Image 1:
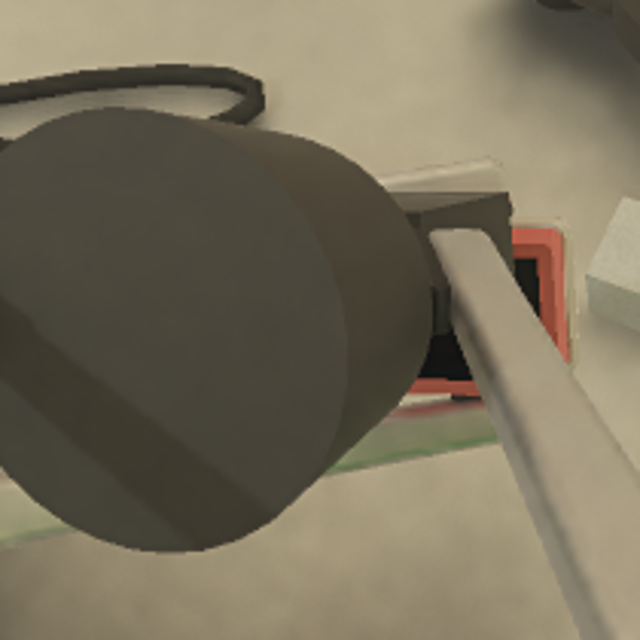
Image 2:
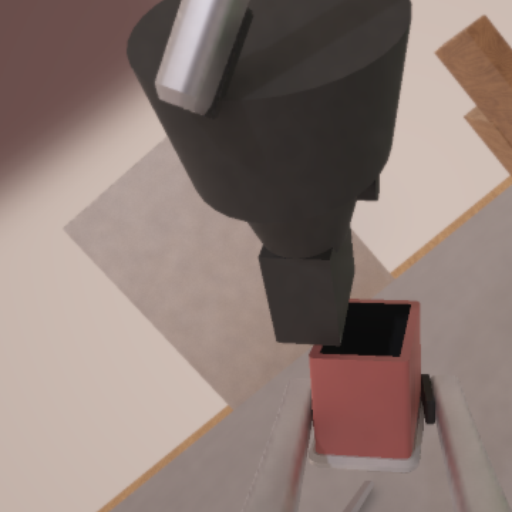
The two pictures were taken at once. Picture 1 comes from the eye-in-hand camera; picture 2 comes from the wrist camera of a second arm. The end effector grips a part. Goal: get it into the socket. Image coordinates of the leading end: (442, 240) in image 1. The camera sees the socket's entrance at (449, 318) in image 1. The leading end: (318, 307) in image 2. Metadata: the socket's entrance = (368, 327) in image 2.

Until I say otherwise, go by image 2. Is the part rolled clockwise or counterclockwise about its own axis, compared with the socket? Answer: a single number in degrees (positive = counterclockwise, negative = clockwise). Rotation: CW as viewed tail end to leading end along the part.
+1
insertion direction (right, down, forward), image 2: [0.03, 0.95, 0.30]
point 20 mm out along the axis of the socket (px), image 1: (428, 344)

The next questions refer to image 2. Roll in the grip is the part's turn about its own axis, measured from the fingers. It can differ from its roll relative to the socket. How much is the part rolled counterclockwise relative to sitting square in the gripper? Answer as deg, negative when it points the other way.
+1
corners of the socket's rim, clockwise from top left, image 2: (342, 302), (411, 304), (400, 356), (319, 353)
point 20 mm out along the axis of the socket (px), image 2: (365, 236)
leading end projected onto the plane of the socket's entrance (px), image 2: (319, 324)

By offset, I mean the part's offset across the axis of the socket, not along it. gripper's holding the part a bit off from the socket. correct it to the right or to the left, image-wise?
to the right

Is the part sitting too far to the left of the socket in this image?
Yes
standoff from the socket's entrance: 4 mm
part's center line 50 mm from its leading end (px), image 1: (206, 302)
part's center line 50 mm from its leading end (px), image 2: (286, 94)
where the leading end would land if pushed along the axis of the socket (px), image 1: (446, 237)

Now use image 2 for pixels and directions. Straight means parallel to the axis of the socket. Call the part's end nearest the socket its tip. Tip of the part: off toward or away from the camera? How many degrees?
Away, 21°

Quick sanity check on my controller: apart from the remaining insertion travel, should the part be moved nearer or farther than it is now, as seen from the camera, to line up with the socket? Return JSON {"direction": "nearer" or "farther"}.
{"direction": "nearer"}

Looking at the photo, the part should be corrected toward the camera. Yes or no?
Yes

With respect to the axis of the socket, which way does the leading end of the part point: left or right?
right

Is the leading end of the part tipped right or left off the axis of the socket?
right
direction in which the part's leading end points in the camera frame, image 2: [0.05, 0.78, 0.62]

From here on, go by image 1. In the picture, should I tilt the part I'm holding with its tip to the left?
Yes

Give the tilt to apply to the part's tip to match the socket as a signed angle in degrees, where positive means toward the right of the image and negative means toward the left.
-21°
